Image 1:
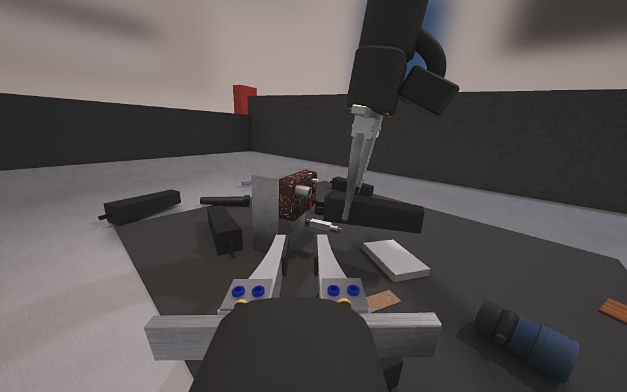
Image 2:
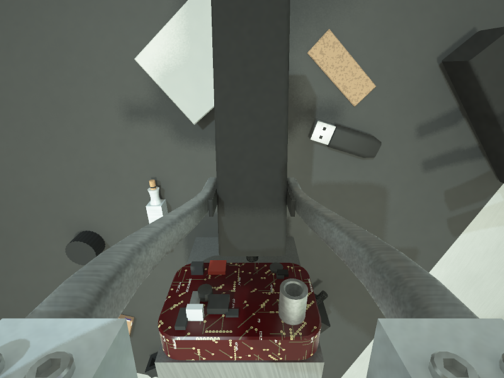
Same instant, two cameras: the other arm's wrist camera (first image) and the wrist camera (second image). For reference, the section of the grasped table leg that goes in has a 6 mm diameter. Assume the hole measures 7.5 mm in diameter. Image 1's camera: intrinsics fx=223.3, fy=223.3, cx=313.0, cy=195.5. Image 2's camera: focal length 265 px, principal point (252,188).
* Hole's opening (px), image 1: (310,192)
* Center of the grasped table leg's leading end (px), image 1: (316,203)
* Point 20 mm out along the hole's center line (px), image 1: (328,195)
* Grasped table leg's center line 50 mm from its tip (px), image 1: (360,210)
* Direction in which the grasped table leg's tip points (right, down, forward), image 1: [-0.93, -0.13, 0.35]
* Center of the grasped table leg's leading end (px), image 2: (252,258)
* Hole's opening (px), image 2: (293,288)
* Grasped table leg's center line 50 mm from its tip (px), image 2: (251,162)
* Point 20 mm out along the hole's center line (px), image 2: (297,250)
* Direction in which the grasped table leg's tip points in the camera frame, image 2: [0.01, 0.89, 0.45]
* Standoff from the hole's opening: 1.5 mm
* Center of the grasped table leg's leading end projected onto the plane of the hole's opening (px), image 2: (252,261)
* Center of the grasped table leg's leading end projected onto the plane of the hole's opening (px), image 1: (315,203)
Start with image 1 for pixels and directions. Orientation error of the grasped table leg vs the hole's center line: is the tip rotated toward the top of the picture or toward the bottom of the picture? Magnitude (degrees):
Down, 2°
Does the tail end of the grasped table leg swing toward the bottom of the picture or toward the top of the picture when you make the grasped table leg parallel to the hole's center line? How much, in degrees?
Down, 2°
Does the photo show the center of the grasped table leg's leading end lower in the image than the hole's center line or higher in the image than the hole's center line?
Lower
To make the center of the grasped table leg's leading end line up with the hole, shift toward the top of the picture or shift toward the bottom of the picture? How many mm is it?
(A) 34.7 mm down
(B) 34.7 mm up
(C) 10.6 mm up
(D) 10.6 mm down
C
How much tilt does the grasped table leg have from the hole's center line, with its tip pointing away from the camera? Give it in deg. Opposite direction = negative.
0
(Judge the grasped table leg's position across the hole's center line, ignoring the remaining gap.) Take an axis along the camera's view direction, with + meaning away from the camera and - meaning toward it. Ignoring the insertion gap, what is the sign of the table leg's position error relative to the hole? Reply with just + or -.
+
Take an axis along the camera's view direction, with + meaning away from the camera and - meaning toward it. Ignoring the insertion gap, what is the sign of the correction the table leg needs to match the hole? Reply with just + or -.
-
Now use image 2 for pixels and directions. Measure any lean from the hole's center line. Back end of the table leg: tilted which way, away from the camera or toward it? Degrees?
Toward the camera, 2°
